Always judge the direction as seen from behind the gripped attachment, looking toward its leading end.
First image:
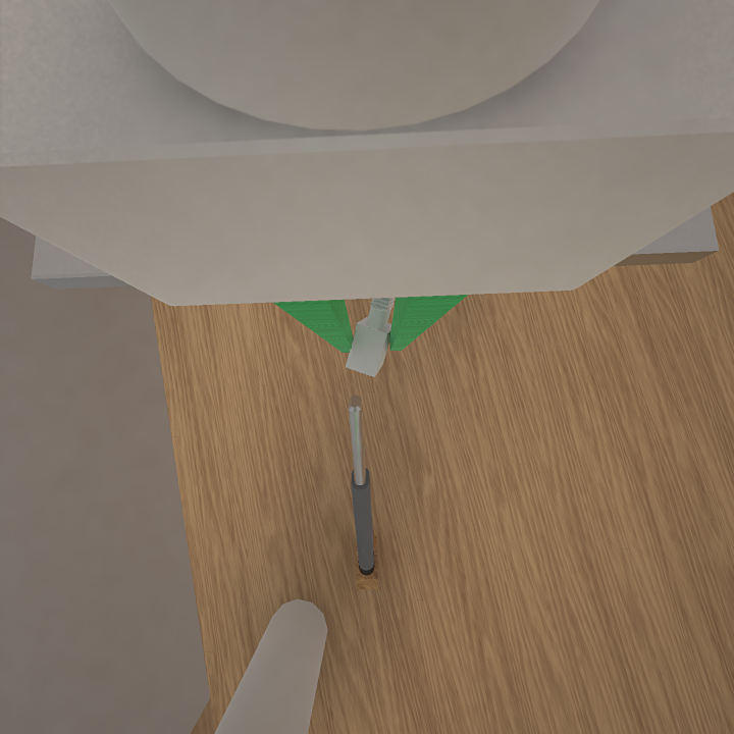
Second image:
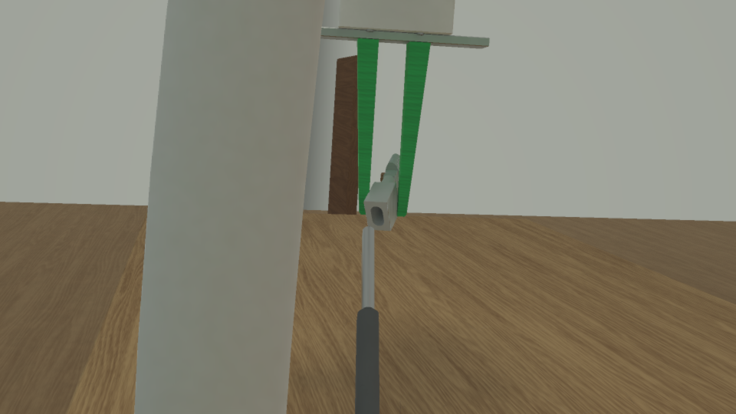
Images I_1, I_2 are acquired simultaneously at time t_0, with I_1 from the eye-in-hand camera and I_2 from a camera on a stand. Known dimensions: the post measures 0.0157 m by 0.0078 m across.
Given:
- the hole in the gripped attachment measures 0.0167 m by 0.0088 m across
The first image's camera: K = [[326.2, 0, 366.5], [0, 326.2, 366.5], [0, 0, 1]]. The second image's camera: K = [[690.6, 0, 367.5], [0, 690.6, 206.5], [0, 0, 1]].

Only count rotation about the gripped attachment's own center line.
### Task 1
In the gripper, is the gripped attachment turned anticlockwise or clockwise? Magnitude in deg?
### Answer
13° clockwise
